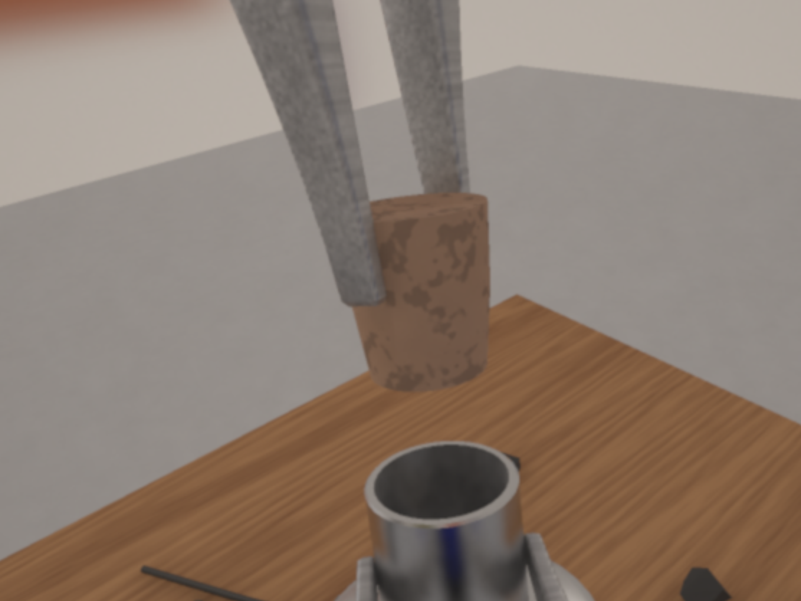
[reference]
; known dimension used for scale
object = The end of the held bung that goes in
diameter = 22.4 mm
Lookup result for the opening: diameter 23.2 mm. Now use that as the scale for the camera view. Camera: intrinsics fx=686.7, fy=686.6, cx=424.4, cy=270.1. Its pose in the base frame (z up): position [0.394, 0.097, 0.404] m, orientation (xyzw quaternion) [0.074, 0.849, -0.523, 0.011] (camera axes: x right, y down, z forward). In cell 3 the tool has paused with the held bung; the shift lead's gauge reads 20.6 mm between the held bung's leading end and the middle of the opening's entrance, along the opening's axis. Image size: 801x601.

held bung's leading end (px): (428, 366)
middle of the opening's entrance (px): (441, 478)
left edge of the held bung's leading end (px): (370, 373)
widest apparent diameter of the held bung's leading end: 117 px
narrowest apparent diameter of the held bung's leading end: 45 px
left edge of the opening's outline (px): (373, 486)
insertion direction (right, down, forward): [0.11, 0.96, 0.25]
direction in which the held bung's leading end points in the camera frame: [0.11, 0.96, 0.25]
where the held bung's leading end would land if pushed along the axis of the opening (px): (441, 478)
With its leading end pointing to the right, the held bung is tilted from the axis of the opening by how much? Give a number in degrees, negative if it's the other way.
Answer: 0
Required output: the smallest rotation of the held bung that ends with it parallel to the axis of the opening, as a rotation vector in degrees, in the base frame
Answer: [0, 0, 0]
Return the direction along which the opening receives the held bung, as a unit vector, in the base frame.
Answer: [0.01, 0.22, -0.98]
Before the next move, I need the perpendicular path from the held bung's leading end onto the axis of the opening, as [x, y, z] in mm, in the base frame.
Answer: [0.0, 0.0, 0.0]
